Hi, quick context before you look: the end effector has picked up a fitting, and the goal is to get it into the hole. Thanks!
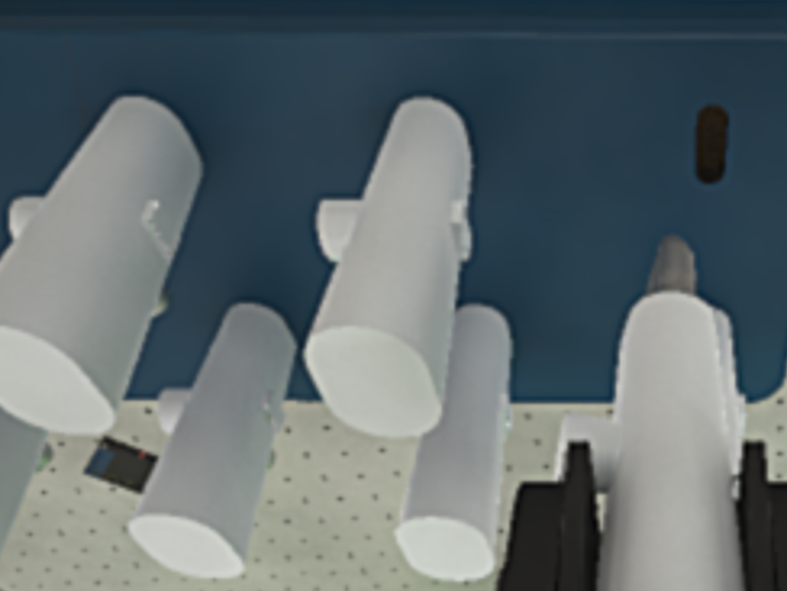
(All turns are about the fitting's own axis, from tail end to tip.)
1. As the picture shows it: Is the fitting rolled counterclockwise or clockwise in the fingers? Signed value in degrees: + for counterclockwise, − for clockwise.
-15
